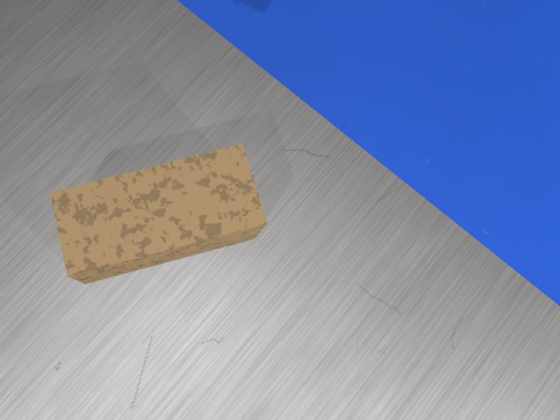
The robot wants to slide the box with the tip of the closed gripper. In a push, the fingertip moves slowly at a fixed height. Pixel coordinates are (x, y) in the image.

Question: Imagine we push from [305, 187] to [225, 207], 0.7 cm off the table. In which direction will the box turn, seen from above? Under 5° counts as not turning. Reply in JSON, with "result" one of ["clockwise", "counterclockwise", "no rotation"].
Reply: {"result": "no rotation"}
